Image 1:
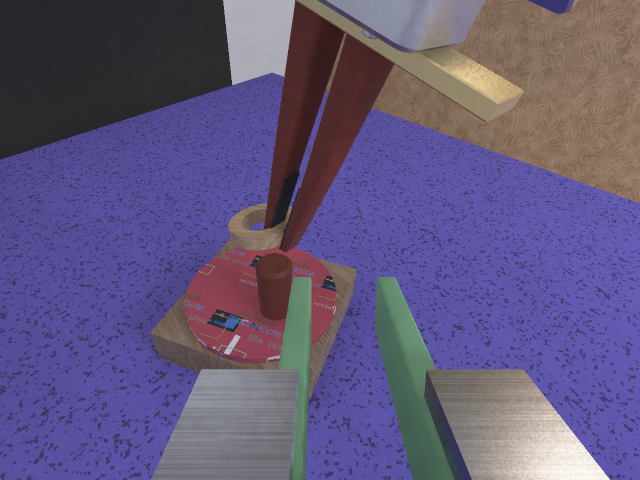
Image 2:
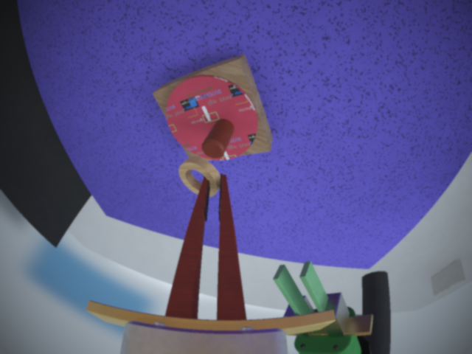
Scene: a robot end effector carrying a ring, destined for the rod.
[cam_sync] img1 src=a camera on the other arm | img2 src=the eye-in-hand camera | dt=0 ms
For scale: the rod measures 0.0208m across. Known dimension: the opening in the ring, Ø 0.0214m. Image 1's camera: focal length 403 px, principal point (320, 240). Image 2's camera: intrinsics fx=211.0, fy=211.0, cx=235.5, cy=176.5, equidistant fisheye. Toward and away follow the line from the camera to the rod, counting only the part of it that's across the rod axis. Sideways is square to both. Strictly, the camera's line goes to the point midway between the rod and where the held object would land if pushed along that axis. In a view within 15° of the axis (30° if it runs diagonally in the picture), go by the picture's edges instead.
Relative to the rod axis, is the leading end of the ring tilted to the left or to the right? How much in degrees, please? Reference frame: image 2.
Right, 11°

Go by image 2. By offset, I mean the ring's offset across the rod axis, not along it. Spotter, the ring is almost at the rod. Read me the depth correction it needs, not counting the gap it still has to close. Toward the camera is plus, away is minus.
+4 mm

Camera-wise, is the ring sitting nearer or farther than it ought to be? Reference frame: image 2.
farther
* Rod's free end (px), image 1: (273, 263)
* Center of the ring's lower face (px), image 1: (265, 231)
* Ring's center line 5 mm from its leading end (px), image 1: (263, 223)
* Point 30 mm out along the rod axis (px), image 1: (271, 220)
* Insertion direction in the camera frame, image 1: [-0.03, 0.76, 0.65]
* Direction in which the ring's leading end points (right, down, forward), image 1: [0.11, 0.83, 0.54]
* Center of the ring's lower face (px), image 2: (202, 174)
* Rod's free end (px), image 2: (212, 150)
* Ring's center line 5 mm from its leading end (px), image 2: (199, 178)
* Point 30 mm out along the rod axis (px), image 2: (200, 174)
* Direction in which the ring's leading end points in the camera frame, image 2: [0.42, -0.63, 0.66]
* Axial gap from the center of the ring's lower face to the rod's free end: 25 mm
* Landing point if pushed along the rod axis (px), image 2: (212, 154)
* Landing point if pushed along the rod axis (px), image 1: (267, 267)

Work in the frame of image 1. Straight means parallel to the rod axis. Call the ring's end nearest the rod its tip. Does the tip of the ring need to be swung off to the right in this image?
No.

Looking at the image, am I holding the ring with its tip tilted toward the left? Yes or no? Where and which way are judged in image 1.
No
